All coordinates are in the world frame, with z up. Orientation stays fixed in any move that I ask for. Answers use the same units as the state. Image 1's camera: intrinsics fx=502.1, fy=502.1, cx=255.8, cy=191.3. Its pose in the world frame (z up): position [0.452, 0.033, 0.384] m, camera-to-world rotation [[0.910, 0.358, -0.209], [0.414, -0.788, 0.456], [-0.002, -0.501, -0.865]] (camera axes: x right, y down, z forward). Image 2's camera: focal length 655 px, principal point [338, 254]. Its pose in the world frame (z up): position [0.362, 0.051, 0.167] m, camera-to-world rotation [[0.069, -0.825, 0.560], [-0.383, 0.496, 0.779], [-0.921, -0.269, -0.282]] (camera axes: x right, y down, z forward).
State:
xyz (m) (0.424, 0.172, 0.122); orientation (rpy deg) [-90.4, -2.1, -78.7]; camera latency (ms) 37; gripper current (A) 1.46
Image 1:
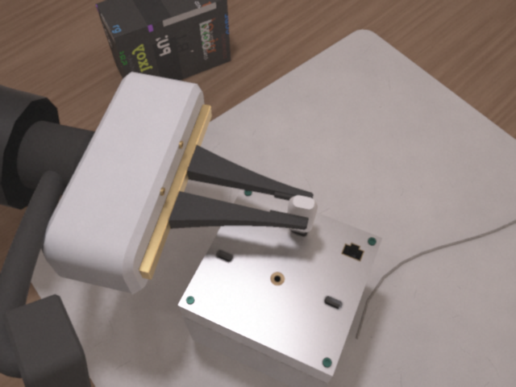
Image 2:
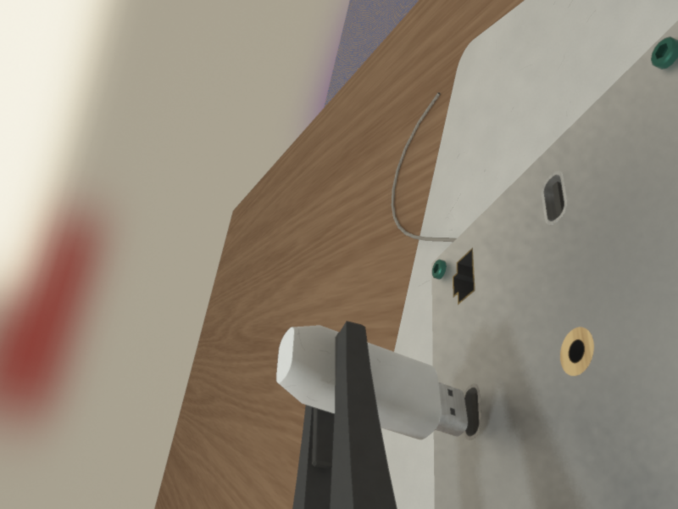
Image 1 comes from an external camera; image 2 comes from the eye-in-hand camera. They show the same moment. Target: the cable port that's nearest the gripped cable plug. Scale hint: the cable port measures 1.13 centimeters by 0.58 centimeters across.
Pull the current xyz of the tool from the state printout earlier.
(0.424, 0.172, 0.122)
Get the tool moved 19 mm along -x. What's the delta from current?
(-0.019, 0.000, 0.000)
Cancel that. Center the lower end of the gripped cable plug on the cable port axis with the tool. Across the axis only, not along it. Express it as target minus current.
(0.001, 0.000, 0.000)
